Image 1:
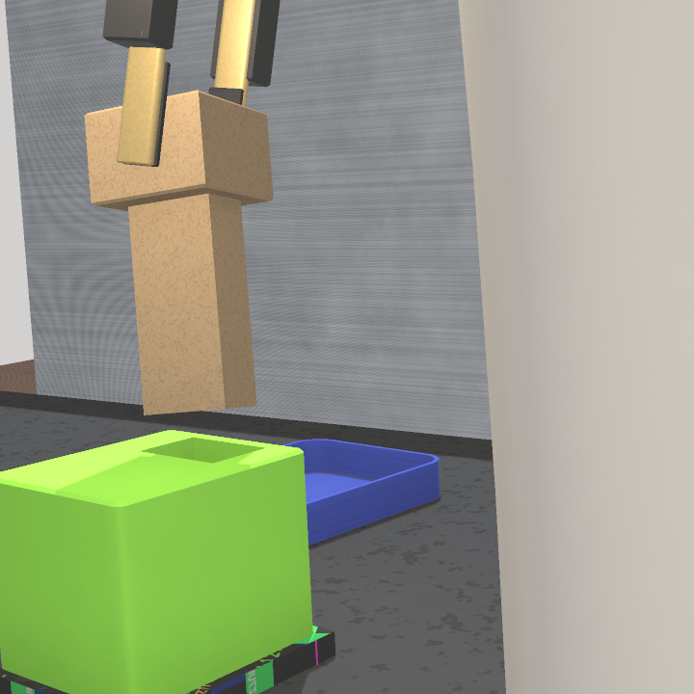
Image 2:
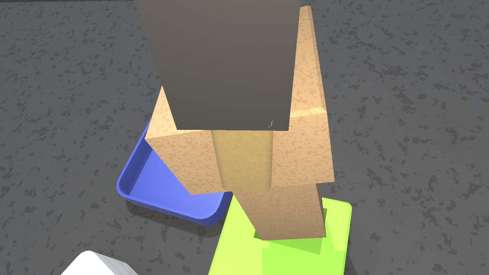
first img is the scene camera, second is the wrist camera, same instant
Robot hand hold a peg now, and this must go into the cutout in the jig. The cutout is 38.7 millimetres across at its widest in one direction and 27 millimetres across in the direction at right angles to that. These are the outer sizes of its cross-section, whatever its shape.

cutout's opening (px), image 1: (202, 449)
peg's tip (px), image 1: (200, 410)
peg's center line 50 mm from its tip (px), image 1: (190, 272)
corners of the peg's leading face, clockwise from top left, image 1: (143, 415), (178, 412), (257, 406), (225, 408)
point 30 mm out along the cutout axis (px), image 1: (197, 368)
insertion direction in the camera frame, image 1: [0.05, 0.99, 0.14]
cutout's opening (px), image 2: (290, 223)
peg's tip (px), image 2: (292, 219)
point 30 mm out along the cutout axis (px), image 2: (287, 206)
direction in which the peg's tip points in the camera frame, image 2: [0.27, 0.62, 0.74]
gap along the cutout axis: 14.9 mm
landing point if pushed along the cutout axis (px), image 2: (293, 226)
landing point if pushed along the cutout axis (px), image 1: (203, 451)
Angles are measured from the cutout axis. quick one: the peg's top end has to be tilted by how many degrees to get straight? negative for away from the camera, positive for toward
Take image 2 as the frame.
+9.0°
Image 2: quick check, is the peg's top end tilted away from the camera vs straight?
yes
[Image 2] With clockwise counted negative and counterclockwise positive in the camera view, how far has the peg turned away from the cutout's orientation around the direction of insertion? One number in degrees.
+15.0°
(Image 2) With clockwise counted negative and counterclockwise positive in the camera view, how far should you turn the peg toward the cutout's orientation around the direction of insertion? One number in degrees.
-15.0°
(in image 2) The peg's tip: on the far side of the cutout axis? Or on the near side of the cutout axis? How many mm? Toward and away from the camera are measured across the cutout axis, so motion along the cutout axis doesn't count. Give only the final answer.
near side, 2.3 mm
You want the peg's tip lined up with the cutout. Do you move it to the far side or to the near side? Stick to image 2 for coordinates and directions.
far side
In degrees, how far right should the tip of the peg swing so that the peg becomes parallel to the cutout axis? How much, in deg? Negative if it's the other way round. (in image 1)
-0.8
